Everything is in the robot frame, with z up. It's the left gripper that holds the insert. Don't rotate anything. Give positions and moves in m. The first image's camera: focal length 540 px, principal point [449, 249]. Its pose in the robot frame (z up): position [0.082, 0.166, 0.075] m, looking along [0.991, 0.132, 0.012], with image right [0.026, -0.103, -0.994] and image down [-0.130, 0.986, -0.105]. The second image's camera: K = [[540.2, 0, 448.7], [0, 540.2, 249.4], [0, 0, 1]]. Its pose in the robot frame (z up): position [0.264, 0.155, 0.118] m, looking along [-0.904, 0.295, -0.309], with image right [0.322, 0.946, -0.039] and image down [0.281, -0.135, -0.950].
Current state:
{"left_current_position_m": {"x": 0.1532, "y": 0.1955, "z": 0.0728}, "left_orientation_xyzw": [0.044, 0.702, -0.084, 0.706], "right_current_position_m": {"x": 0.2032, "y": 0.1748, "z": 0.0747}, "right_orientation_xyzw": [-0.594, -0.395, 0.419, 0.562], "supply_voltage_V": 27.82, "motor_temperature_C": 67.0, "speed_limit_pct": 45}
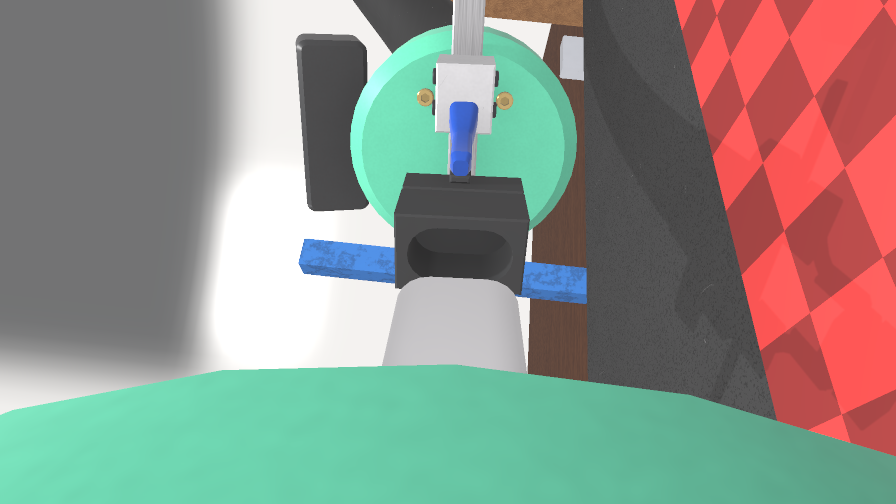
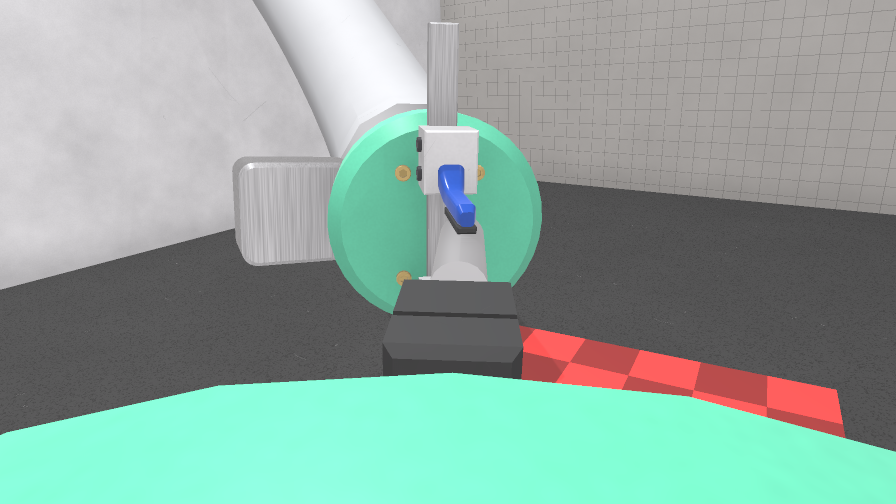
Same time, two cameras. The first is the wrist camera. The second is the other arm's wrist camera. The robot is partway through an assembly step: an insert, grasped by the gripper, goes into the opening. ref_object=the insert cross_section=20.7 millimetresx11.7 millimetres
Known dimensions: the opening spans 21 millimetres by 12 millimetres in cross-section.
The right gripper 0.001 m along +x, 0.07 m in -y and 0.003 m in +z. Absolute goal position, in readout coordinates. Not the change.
{"x": 0.2042, "y": 0.1048, "z": 0.0777}
